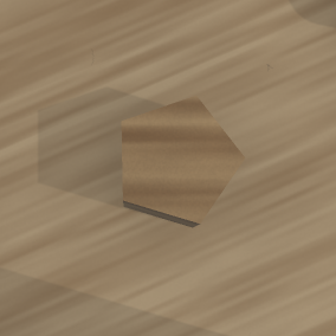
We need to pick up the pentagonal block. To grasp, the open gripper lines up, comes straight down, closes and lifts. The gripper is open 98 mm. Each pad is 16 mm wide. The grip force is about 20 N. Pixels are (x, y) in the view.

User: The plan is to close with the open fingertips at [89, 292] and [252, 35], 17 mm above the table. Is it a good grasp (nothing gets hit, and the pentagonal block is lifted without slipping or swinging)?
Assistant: Yes.
